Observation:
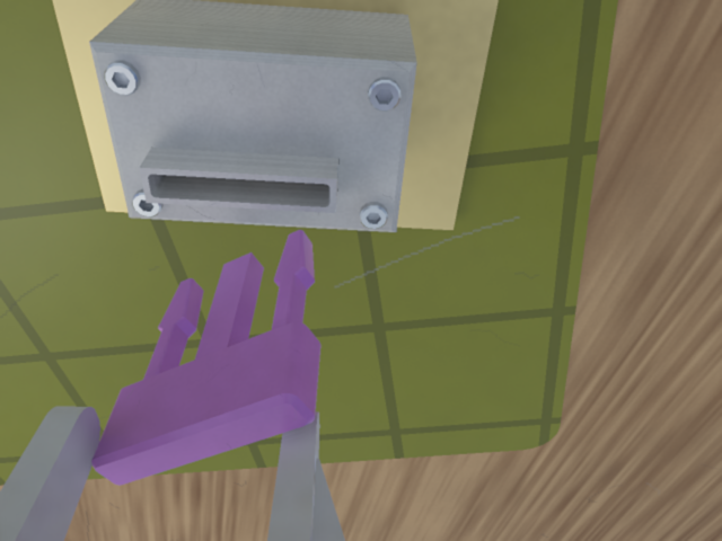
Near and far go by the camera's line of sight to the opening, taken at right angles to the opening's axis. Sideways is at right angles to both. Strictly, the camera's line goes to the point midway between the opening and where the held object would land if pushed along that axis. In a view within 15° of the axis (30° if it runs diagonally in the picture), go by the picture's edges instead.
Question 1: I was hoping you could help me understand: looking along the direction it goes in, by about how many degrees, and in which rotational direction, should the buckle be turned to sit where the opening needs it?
31° clockwise
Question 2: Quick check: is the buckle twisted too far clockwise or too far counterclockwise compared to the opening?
counterclockwise
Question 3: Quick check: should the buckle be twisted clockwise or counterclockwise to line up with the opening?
clockwise
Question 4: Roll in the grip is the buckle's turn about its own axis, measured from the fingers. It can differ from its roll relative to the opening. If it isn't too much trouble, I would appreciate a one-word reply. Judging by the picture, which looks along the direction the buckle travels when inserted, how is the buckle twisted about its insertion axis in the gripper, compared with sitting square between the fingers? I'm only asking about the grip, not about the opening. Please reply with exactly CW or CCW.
CCW
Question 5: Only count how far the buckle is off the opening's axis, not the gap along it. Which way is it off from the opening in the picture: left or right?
Right
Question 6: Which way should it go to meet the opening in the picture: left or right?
Left
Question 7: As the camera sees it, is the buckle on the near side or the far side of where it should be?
the far side
